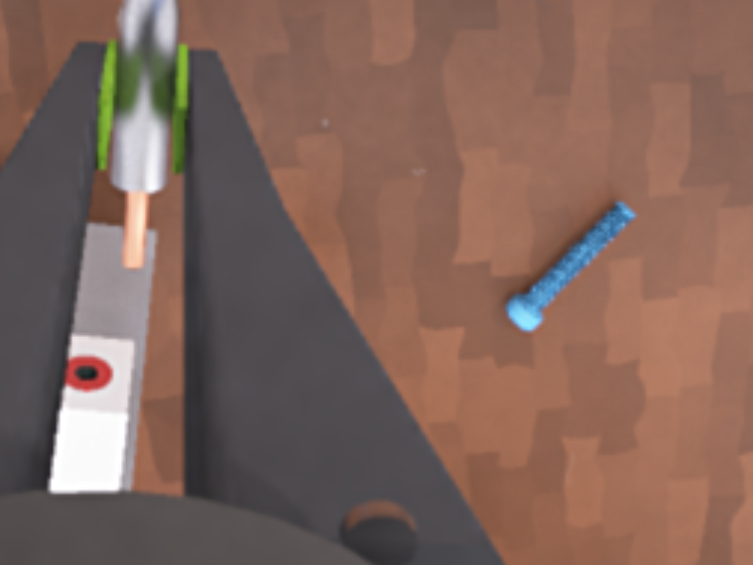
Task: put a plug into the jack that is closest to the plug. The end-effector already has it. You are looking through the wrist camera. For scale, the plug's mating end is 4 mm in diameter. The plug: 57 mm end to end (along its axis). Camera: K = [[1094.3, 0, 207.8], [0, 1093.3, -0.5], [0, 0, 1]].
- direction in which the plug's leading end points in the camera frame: [-0.08, 0.94, 0.33]
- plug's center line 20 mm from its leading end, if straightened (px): [143, 169]
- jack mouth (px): [86, 373]
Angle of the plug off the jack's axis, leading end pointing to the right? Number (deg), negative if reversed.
2
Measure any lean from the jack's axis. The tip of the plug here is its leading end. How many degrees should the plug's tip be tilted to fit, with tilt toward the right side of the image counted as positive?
-2°
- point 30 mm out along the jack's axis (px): [99, 239]
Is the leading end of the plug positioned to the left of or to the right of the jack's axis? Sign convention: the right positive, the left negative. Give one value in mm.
6.5
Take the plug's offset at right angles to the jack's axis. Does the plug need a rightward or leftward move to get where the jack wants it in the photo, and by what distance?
Leftward, 6.5 mm
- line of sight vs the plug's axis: 57°
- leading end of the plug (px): [132, 264]
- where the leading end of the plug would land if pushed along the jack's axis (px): [121, 370]
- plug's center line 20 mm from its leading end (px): [139, 167]
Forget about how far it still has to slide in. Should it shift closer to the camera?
Yes
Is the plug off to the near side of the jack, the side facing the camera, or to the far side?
far
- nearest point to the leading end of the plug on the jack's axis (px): [96, 266]
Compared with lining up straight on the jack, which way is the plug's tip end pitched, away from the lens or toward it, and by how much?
Toward the lens, 2°
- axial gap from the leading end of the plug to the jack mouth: 24.2 mm
